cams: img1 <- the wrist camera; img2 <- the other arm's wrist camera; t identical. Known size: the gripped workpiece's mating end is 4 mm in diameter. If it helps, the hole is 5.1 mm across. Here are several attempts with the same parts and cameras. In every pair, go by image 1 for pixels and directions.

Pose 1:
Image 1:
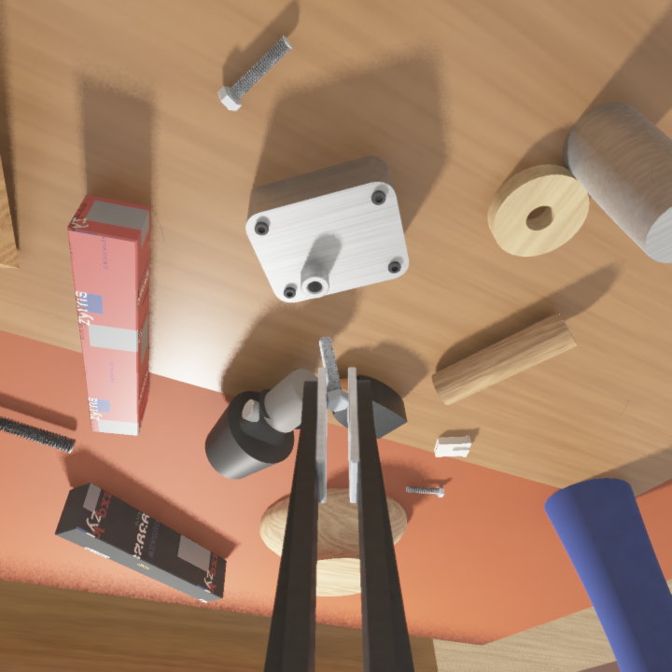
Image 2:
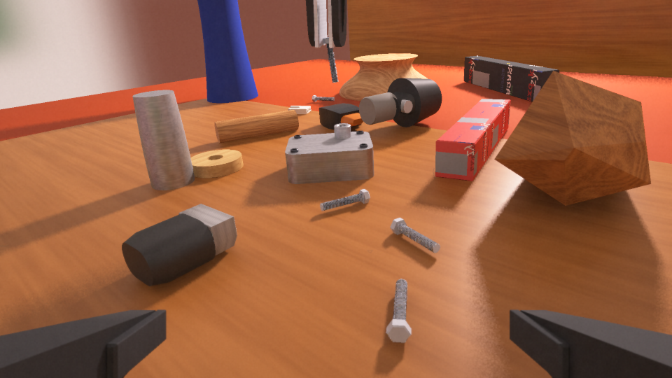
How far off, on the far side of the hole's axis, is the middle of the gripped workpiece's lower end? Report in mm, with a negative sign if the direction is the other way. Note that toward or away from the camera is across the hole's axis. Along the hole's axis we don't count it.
0.0

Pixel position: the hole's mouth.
(315, 287)

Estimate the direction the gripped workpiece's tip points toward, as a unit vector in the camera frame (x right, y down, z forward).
[-0.15, -0.70, 0.70]

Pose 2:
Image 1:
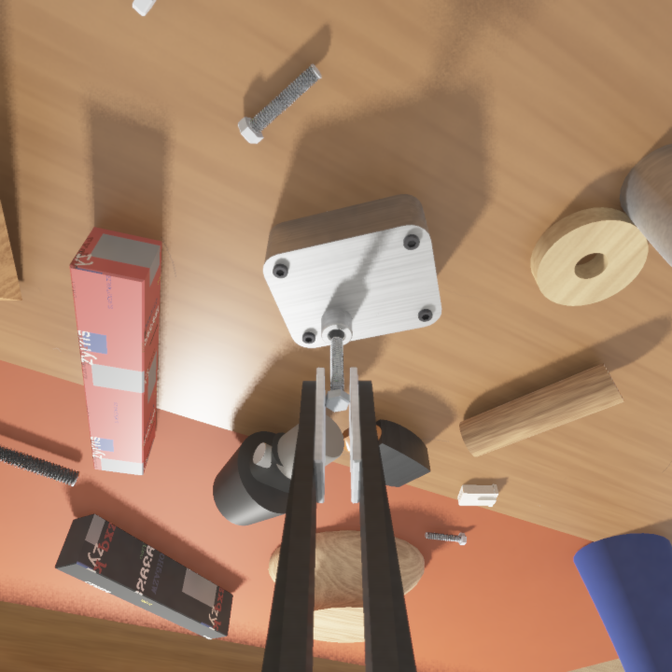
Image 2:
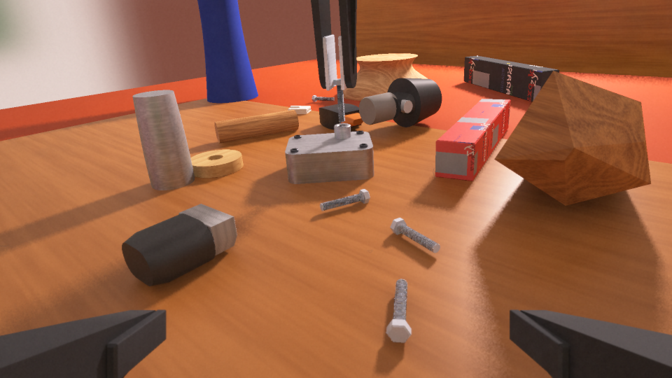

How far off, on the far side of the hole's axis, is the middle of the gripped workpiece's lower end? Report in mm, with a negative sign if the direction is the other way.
0.0

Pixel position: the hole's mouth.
(336, 335)

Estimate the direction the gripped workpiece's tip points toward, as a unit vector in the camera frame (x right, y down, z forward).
[0.00, -0.69, 0.72]

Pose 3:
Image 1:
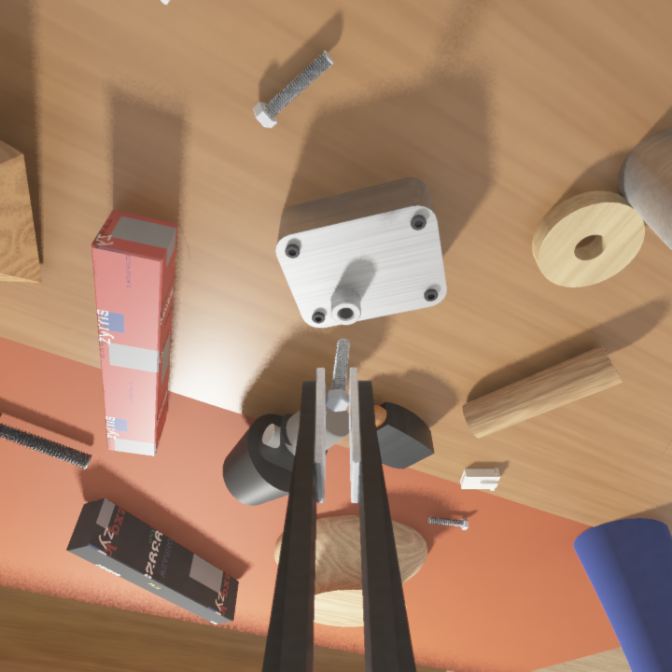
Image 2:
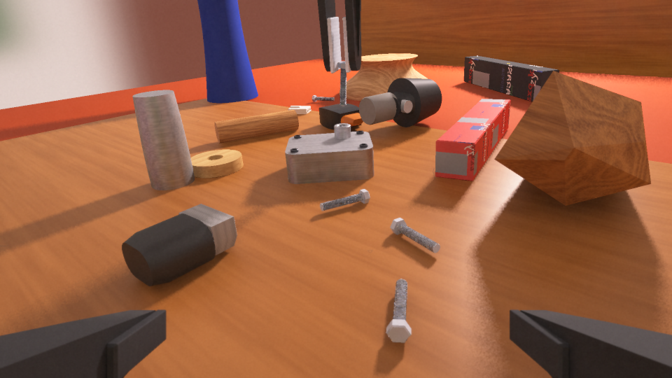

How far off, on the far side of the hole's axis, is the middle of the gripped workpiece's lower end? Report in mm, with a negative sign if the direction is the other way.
1.3

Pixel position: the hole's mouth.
(345, 314)

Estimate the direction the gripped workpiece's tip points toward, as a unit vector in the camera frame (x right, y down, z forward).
[0.09, -0.66, 0.75]

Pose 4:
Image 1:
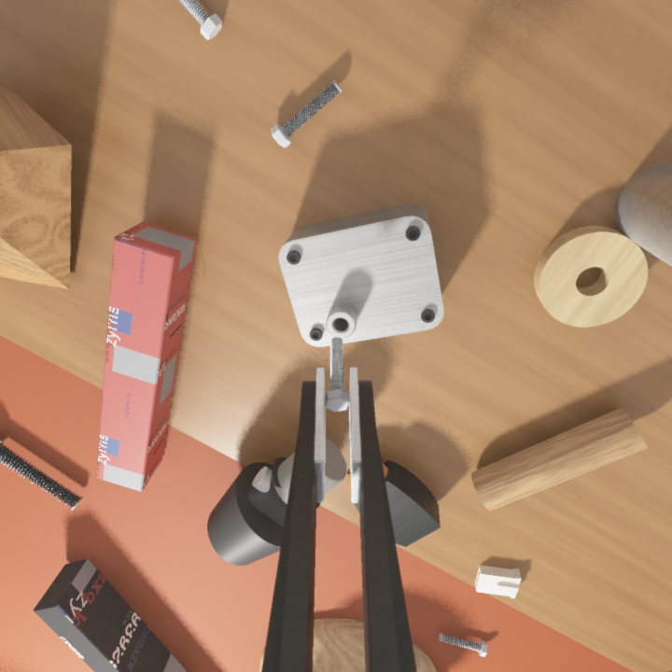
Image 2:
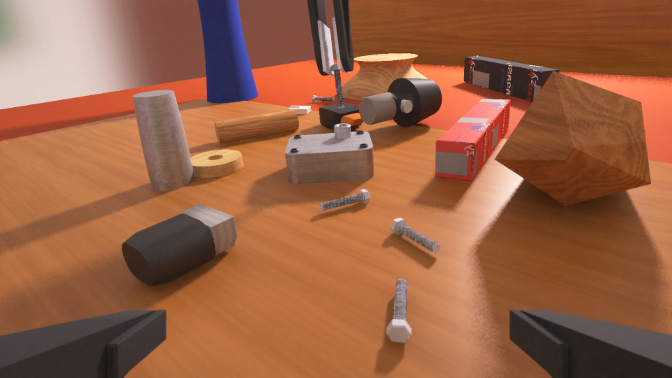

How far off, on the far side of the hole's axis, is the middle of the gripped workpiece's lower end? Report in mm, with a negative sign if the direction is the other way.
0.2

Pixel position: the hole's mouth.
(340, 325)

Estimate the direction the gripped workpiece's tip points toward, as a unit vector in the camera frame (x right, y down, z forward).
[0.00, -0.69, 0.72]
